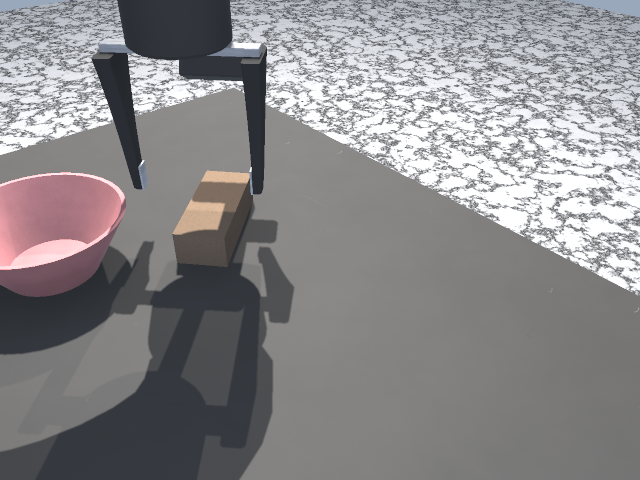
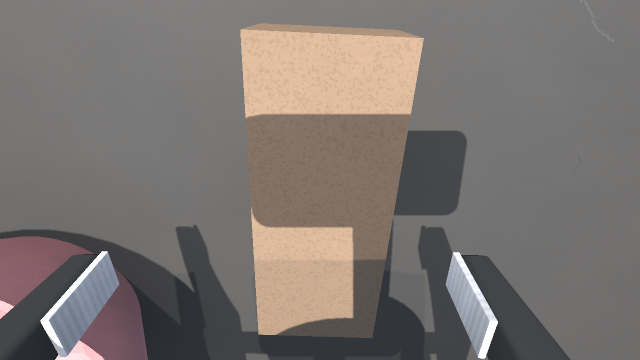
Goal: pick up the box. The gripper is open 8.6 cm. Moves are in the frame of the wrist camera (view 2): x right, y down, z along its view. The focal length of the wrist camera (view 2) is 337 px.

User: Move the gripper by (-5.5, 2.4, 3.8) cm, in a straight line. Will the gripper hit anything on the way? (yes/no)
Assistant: yes

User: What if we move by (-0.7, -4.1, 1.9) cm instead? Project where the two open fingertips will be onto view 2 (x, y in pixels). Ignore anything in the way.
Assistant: (129, 121) and (404, 122)

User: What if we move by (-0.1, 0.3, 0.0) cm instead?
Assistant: (110, 280) and (444, 281)

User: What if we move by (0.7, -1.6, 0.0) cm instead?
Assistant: (142, 203) and (476, 204)

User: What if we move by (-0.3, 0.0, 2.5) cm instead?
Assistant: (151, 247) and (410, 248)

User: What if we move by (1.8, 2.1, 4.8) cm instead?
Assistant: (232, 289) and (447, 289)
